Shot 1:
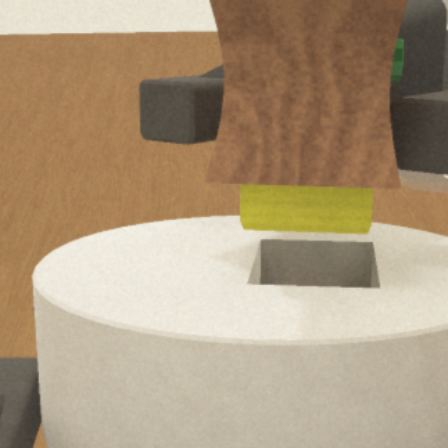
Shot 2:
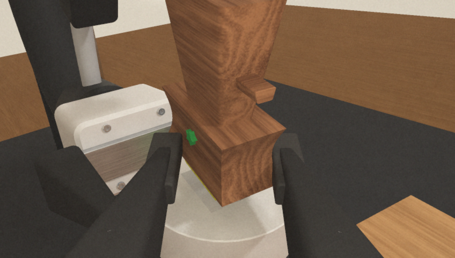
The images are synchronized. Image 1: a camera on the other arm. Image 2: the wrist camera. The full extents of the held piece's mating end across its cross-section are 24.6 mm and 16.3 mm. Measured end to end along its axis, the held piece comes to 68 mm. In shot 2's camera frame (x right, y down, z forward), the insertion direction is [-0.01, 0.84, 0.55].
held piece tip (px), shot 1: [310, 213]
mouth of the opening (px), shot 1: [315, 261]
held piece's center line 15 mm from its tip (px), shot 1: [313, 101]
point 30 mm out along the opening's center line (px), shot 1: [322, 32]
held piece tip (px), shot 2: [218, 174]
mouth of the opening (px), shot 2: [214, 184]
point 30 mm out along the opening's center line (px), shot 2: [213, 118]
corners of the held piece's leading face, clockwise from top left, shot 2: [186, 163], [221, 151], [253, 185], [215, 200]
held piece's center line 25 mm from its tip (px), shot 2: [218, 117]
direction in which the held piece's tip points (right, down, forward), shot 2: [-0.01, 0.84, 0.55]
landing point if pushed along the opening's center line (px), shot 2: [218, 186]
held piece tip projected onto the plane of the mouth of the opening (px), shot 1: [309, 257]
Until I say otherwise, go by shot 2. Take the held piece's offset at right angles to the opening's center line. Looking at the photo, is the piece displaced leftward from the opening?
No
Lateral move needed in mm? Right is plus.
-1.8 mm
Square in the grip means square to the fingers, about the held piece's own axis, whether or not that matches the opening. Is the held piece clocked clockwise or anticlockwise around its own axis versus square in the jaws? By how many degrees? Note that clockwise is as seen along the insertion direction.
30 degrees anticlockwise
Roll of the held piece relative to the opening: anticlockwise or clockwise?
clockwise
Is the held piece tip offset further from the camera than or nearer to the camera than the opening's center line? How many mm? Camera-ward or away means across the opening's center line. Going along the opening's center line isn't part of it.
1.3 mm nearer
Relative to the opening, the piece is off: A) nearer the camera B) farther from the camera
A
